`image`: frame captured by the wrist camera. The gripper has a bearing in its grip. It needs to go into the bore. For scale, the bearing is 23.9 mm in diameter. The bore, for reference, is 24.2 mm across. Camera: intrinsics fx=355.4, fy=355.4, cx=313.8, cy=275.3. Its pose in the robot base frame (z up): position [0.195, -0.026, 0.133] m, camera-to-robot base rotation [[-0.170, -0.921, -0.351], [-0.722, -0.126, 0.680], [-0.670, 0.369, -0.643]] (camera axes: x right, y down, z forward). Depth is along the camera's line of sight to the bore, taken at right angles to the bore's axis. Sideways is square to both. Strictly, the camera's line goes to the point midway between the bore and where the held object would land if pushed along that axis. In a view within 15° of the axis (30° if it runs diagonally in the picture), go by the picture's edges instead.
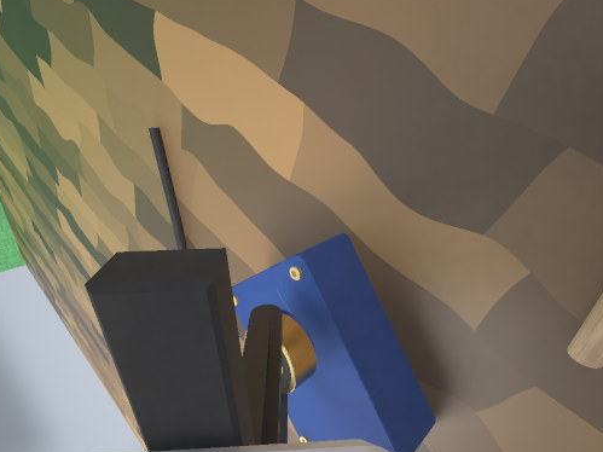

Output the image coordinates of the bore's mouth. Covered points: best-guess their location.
(290, 338)
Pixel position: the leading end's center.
(289, 345)
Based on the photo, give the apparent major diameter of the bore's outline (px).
65
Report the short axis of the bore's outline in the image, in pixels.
34
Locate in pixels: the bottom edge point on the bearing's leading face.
(309, 377)
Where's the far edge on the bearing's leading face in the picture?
(274, 355)
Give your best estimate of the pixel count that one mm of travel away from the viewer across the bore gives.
1.4
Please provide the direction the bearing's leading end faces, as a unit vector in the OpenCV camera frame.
[0.68, -0.35, 0.64]
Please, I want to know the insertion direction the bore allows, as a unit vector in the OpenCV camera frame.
[0.67, -0.37, 0.64]
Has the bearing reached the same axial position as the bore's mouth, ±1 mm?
no
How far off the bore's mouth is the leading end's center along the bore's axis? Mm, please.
10.6 mm
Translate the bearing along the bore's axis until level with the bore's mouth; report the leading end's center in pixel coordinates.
(311, 330)
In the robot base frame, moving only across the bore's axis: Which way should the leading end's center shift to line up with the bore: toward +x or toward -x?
-x
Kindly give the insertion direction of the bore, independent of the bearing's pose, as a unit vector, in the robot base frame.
[0.00, 0.00, -1.00]
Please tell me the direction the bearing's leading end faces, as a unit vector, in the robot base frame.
[-0.02, -0.01, -1.00]
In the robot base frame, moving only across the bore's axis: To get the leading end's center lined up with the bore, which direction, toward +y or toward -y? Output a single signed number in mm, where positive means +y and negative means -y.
12.5
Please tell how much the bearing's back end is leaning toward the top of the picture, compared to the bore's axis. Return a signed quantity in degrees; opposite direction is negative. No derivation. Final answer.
1
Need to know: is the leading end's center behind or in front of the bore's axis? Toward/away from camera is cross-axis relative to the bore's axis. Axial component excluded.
in front
